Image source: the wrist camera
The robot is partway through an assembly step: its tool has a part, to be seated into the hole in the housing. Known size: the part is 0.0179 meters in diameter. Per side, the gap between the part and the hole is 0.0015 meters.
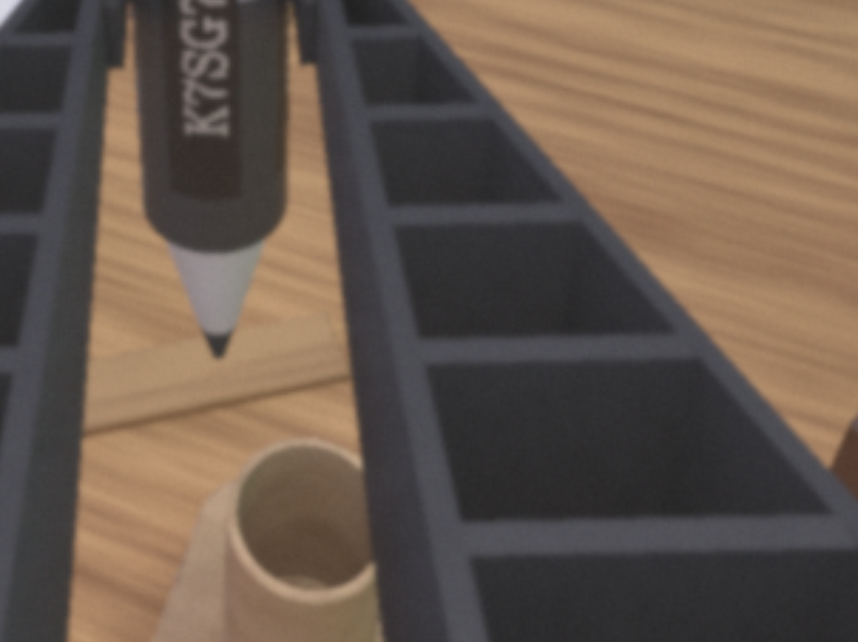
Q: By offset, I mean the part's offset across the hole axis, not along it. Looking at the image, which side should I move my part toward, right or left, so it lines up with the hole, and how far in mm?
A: Right, 13.8 mm

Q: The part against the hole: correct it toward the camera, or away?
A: toward the camera

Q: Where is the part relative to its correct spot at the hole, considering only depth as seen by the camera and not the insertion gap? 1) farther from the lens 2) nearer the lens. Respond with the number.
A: 1

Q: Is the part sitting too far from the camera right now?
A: Yes

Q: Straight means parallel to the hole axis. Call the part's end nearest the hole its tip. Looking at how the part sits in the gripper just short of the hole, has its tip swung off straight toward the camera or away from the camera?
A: Its tip has swung 3° toward the camera.

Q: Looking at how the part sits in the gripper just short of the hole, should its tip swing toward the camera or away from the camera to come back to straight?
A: Its tip should swing 3° away from the camera.

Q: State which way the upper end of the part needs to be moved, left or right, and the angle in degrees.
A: Right, 2 degrees
